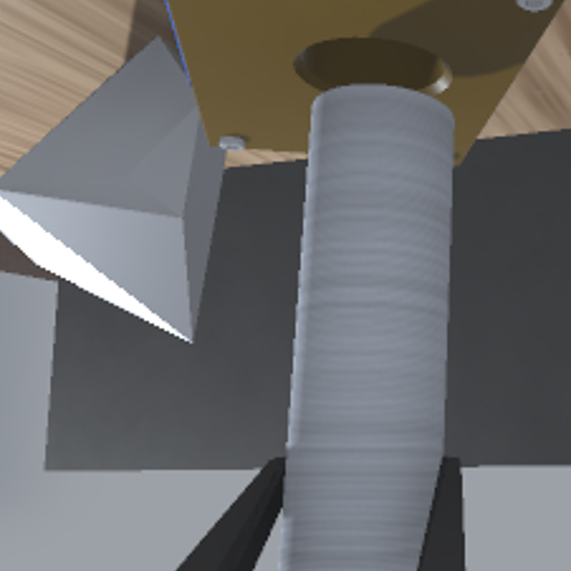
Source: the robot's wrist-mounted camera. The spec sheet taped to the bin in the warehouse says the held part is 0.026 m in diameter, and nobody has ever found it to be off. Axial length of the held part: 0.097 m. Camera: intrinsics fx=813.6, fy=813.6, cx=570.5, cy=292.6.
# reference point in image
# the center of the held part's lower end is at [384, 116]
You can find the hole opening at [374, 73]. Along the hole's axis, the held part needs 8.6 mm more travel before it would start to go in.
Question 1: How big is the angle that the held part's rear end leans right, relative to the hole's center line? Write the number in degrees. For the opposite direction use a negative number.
-2

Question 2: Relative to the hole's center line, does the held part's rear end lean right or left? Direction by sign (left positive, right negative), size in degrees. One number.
+2
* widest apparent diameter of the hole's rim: 143 px
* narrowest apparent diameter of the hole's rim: 58 px
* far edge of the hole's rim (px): [374, 99]
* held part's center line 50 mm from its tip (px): [370, 382]
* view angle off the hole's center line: 66°
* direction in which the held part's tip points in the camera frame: [0.00, -0.98, 0.21]
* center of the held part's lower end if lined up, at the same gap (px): [374, 116]
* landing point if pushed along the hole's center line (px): [385, 73]
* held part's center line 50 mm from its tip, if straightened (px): [381, 384]
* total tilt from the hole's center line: 4°
